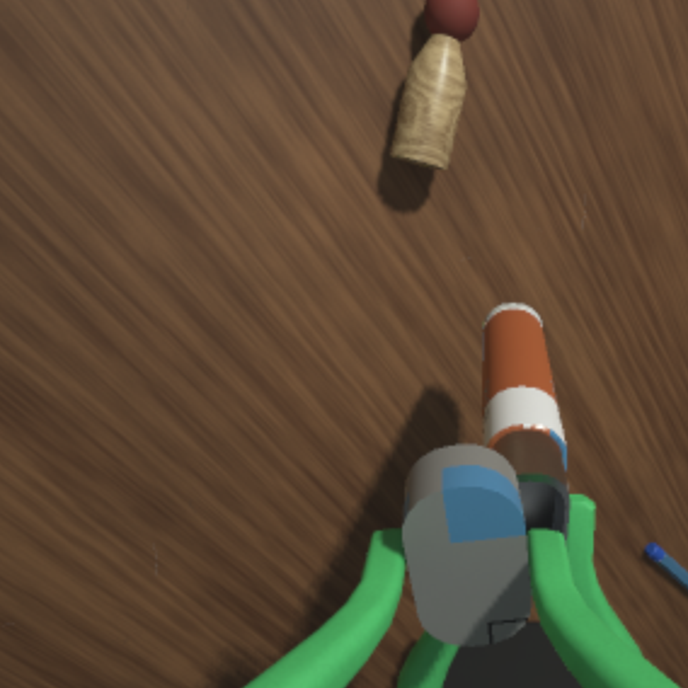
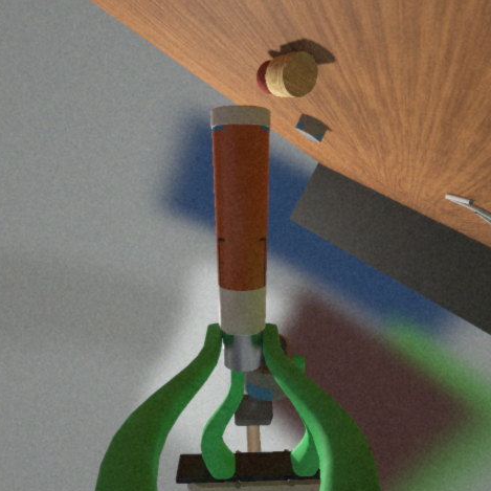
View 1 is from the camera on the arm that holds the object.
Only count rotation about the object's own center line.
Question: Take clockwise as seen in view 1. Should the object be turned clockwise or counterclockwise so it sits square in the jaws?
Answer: clockwise
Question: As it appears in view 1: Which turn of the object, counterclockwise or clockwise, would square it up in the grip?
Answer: clockwise
